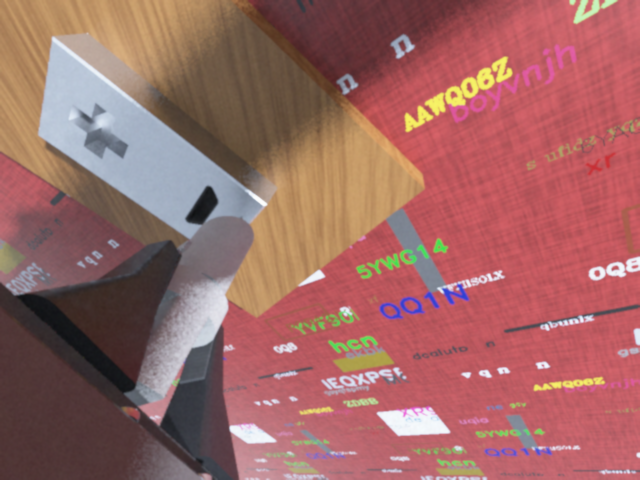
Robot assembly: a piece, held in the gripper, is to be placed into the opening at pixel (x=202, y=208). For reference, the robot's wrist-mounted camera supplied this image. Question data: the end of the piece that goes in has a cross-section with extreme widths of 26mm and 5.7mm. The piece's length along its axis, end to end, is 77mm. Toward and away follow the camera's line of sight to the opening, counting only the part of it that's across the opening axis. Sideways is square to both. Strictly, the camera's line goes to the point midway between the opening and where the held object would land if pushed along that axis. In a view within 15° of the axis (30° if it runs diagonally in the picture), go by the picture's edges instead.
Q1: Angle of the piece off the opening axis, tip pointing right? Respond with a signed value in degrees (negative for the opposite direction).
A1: -2
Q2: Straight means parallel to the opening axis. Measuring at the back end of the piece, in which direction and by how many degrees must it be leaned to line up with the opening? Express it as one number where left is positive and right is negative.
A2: +2°
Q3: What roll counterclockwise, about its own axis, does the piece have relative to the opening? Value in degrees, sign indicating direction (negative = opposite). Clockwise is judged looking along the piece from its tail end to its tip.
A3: -13
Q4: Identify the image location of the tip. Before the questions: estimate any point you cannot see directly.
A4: (231, 227)
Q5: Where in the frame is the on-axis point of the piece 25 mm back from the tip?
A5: (206, 264)
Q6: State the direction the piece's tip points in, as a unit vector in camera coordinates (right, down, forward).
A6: [0.16, -0.60, 0.78]
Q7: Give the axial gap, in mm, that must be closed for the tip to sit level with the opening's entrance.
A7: 12 mm
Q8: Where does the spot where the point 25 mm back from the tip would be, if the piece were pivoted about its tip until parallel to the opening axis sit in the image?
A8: (204, 263)
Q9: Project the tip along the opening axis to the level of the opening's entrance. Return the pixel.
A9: (241, 214)
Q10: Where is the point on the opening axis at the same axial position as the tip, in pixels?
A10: (190, 221)
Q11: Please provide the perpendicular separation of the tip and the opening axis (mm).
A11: 20
